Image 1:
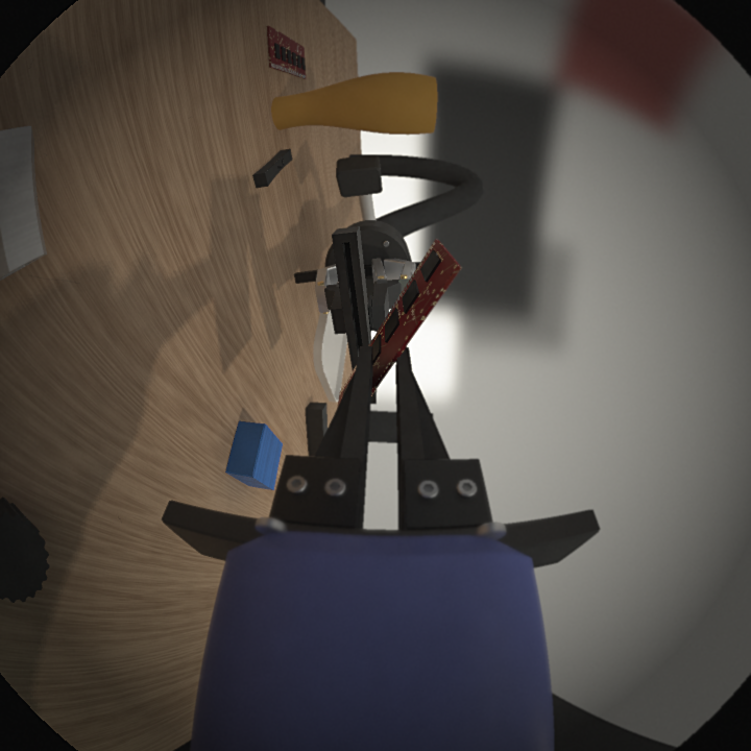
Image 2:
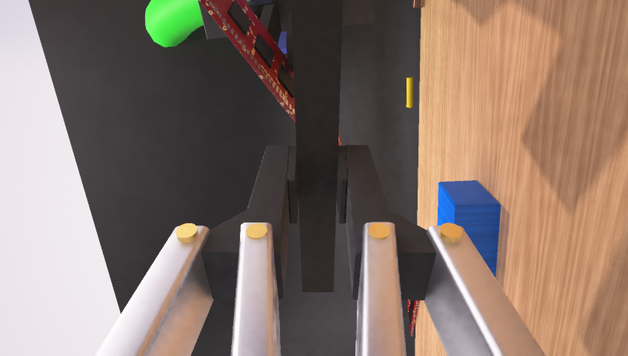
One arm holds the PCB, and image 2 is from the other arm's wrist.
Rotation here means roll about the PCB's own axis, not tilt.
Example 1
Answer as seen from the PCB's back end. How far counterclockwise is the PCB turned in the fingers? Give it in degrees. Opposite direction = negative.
-28
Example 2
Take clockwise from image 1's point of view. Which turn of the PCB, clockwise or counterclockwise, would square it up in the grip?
Counterclockwise
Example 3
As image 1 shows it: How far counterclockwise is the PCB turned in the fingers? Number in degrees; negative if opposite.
-28
